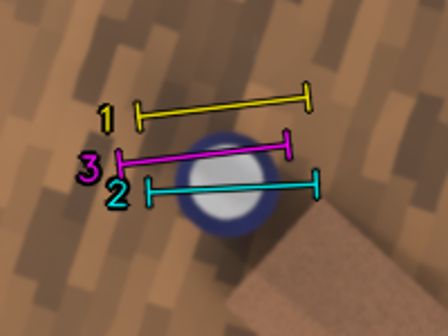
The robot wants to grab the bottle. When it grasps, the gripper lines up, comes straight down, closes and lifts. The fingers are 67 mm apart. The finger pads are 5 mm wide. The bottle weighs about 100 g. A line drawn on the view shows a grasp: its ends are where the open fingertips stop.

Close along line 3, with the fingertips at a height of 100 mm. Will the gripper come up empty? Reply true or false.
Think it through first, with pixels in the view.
Open fingertips: (119, 164) and (287, 145)
Way in: clear.
The fingers overlap it by 17 mm from their tips.
They only catch its edge, so the first finger pushes it aside.
Answer: true
